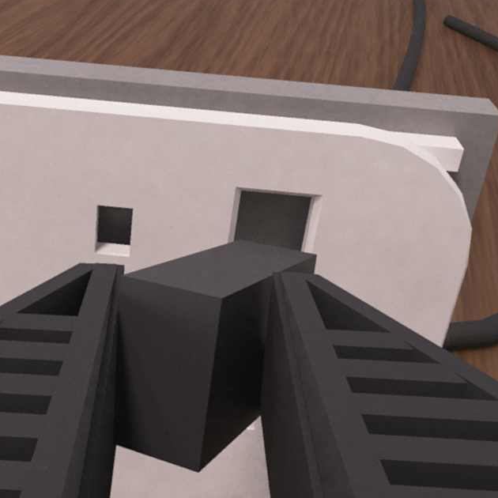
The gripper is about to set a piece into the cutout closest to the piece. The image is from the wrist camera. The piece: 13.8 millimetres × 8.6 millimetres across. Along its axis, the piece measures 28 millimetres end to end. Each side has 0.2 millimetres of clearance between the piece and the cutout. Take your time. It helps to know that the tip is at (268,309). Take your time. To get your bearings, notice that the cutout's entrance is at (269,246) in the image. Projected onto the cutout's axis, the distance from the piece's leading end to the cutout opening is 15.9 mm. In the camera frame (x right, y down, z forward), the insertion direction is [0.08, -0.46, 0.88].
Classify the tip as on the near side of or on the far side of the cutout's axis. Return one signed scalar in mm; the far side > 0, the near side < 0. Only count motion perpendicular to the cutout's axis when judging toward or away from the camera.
-1.9

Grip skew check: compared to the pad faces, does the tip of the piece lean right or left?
Right

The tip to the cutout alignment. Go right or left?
Right

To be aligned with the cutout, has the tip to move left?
No

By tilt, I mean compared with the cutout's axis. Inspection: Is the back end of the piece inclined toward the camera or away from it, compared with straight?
The back end is inclined 27° toward the camera.

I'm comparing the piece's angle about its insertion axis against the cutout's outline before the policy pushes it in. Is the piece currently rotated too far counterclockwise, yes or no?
Yes.

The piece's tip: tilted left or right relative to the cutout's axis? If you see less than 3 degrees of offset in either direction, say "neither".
Right

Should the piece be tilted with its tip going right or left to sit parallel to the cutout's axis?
Left

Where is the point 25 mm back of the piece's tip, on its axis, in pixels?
(174,363)

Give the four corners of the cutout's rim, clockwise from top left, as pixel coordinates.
(241,193), (315,200), (296,296), (227,289)

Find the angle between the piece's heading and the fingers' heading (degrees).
30 degrees

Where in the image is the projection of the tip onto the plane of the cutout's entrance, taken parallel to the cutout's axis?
(259,234)

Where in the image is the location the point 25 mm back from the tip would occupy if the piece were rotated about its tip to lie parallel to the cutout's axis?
(291,489)

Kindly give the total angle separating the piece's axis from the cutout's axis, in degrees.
33 degrees

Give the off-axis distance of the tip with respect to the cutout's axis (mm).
2.2 mm
